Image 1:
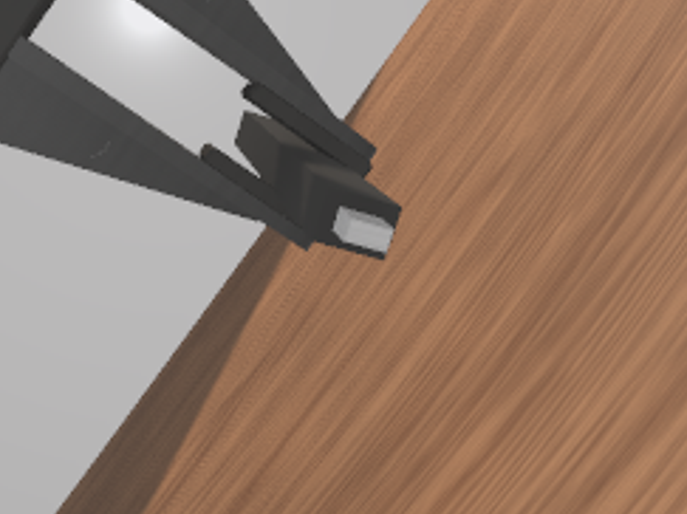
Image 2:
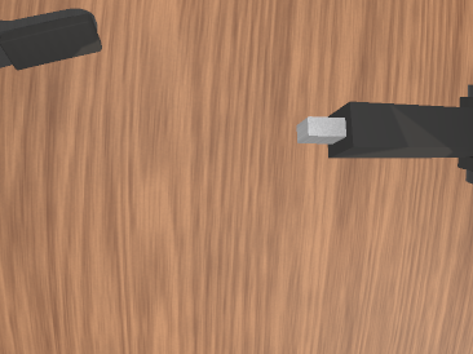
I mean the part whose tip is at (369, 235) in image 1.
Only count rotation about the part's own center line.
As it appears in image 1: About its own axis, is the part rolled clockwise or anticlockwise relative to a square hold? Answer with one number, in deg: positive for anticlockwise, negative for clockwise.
19
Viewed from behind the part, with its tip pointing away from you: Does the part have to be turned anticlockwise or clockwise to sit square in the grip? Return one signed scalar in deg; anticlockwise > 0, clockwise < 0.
19
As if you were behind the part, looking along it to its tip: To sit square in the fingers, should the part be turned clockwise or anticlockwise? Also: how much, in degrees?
anticlockwise, 19°
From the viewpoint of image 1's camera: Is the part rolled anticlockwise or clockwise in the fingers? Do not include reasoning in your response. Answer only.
anticlockwise
